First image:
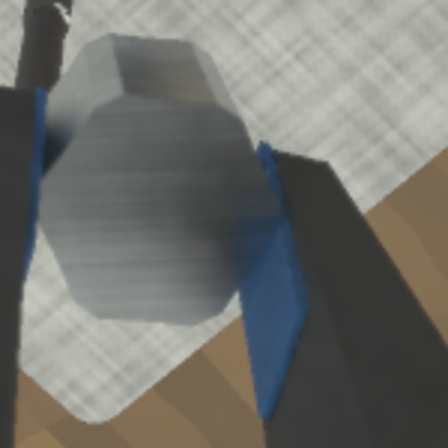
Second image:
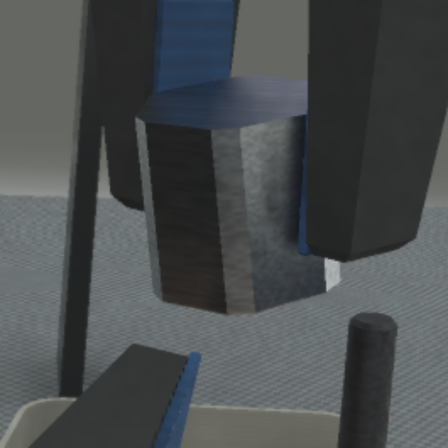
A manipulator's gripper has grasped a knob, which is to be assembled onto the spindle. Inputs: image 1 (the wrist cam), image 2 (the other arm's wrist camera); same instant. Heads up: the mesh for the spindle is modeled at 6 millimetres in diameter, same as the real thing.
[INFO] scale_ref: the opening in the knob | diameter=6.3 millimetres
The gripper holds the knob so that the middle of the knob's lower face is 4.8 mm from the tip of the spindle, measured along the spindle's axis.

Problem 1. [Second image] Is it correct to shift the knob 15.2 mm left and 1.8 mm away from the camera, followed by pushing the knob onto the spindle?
Not yet. That move goes the wrong way. Tilt the knob's rear end 9 degrees right and 8 degrees away from the camera, pivoting on its leading end. Move the knob 15.2 mm right and 1.8 mm away from the camera. Then push it straight on.
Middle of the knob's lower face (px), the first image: (138, 131)
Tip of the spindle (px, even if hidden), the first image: (24, 168)
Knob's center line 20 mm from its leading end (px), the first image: (156, 204)
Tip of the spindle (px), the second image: (374, 318)
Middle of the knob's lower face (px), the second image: (250, 274)
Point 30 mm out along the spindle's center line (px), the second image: (397, 74)
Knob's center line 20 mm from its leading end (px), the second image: (237, 113)
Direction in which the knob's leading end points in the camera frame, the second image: [0.05, 0.97, 0.22]
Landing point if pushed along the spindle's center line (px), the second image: (247, 313)
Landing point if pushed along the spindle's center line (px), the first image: (138, 109)

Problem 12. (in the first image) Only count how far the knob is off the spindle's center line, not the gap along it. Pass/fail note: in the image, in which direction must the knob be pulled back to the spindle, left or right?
Left
